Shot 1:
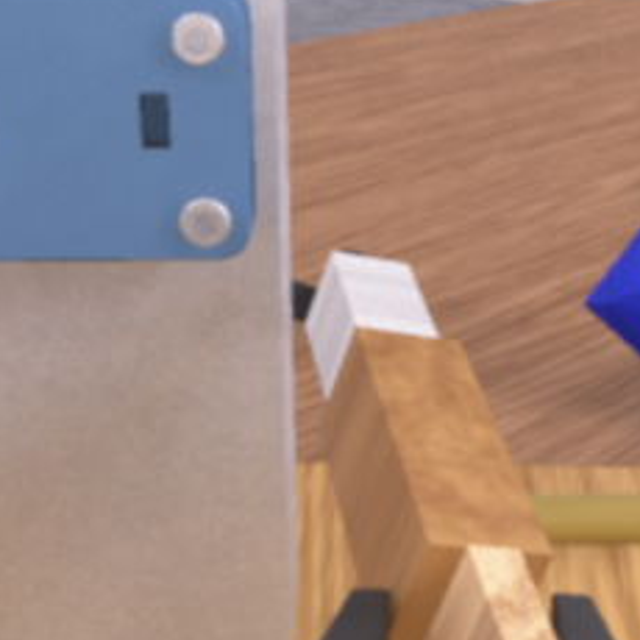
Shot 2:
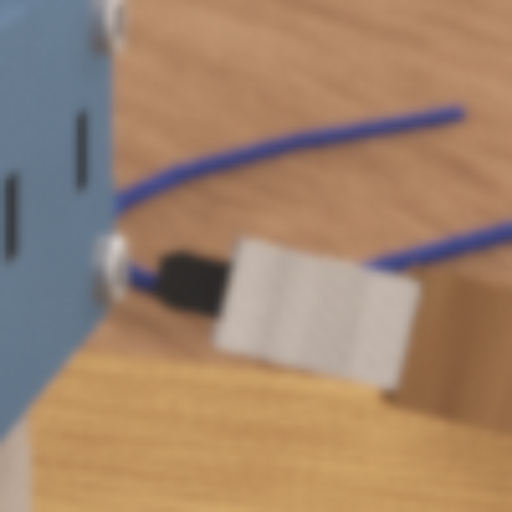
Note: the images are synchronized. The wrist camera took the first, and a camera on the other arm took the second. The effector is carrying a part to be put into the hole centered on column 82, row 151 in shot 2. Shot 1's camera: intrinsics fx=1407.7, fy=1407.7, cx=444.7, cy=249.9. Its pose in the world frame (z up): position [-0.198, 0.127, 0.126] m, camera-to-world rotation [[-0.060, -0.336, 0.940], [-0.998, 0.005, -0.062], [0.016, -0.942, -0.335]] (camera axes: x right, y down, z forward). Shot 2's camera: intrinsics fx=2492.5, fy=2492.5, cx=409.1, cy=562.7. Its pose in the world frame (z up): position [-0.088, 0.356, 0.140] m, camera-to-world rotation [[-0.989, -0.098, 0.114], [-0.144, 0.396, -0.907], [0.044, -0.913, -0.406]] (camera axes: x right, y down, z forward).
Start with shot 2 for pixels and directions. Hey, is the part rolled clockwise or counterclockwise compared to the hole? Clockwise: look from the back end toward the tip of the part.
Clockwise
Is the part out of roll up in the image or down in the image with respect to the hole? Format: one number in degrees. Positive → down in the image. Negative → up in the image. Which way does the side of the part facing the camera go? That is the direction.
-17
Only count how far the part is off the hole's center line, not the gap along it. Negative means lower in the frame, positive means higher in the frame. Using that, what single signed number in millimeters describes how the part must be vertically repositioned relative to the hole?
+11 mm
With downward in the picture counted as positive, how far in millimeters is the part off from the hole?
+11 mm
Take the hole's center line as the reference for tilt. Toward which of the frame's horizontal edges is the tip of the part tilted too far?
Toward the top edge
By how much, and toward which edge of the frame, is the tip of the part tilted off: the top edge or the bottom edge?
9° toward the top edge
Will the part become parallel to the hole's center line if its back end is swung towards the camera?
Yes
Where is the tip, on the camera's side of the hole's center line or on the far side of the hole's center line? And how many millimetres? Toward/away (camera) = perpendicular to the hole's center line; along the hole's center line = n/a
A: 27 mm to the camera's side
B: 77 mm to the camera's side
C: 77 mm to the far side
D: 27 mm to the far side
D
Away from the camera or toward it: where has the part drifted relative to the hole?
Away from it
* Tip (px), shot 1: [345, 263]
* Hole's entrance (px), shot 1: [155, 121]
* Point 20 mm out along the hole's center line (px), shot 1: [129, 168]
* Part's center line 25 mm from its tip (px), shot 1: [388, 385]
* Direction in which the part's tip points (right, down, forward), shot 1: [-0.25, -0.53, 0.81]
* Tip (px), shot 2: [156, 274]
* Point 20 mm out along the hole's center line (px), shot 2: [310, 169]
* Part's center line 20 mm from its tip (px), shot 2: [354, 322]
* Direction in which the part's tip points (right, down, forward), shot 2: [-0.96, -0.22, -0.15]
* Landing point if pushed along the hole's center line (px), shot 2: [145, 273]
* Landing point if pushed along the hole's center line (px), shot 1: [345, 260]
